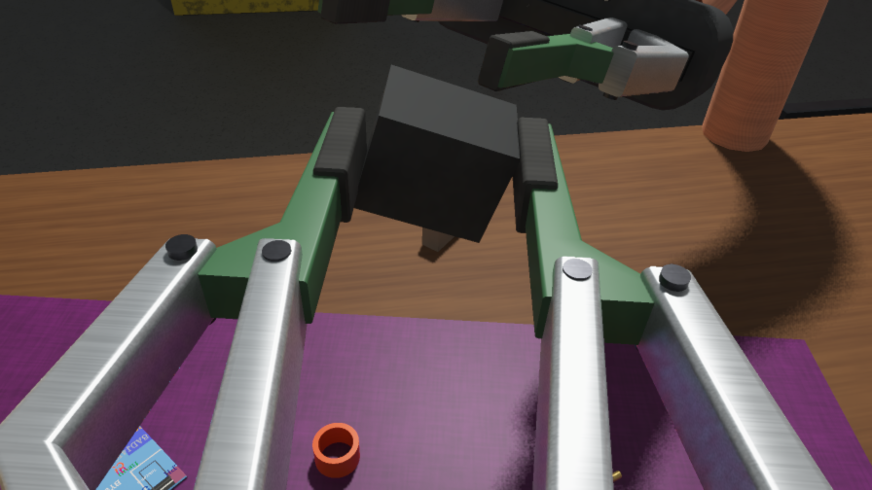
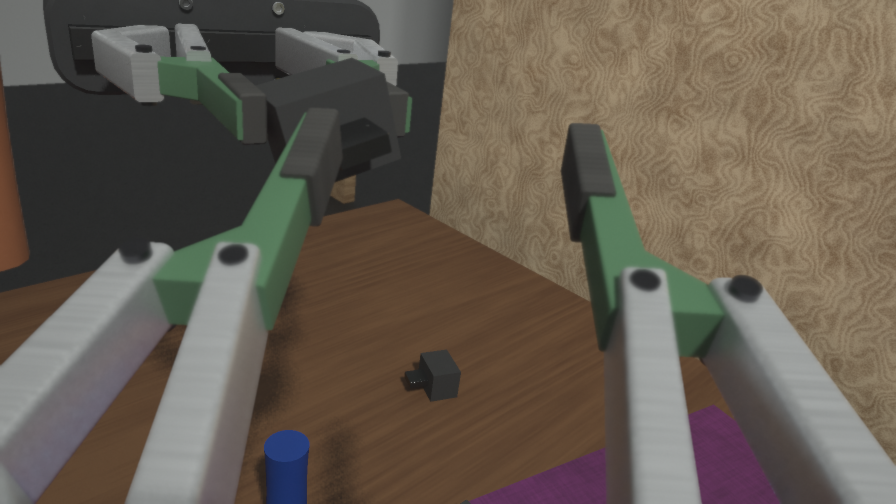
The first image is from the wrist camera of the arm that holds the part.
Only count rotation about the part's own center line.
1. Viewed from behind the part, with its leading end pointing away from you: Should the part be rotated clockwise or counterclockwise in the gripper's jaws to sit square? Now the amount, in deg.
counterclockwise, 16°
